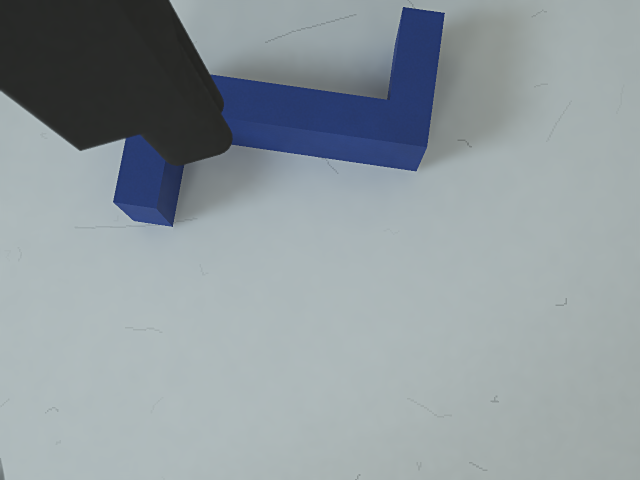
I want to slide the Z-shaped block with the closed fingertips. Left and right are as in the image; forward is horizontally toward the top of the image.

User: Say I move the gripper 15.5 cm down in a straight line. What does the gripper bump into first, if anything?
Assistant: Nothing
